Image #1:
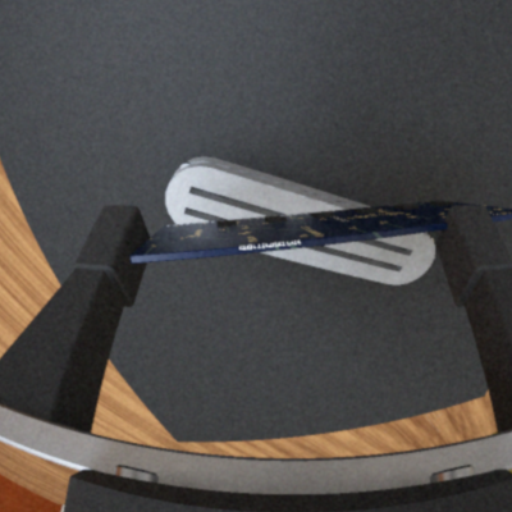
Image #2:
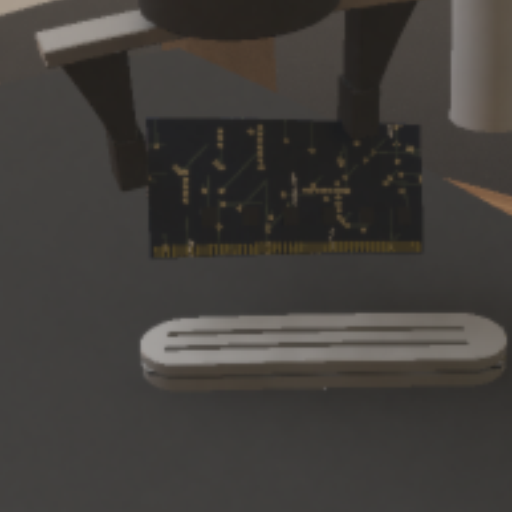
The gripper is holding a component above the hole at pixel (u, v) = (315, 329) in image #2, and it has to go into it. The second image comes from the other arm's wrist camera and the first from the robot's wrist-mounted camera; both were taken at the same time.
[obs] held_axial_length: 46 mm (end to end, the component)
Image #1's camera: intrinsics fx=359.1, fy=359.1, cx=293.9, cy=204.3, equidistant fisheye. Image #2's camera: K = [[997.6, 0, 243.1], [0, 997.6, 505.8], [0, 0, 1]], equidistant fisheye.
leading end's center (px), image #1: (314, 214)
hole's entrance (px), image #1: (310, 224)
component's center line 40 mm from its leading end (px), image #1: (362, 231)
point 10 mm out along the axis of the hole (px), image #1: (313, 238)
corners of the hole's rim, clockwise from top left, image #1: (193, 186), (411, 249), (407, 255), (191, 194)
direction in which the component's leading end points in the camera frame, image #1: [-0.21, -0.07, 0.98]
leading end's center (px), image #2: (293, 254)
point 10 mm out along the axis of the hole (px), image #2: (315, 303)
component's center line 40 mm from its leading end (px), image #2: (289, 137)
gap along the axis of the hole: 2.1 cm
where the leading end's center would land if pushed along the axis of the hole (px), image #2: (295, 308)
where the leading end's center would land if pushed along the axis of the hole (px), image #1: (308, 186)
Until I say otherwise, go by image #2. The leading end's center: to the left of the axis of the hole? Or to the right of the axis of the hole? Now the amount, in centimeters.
left, 0.7 cm
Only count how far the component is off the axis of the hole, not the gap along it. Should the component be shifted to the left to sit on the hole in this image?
No
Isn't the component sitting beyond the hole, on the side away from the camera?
Yes
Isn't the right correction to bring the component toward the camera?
Yes
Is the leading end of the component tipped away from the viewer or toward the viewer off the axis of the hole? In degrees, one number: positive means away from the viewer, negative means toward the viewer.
-26
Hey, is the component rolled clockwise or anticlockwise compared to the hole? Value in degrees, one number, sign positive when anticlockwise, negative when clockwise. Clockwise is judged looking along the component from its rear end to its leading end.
21
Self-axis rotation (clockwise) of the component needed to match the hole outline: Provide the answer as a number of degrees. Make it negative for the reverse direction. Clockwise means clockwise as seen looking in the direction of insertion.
21
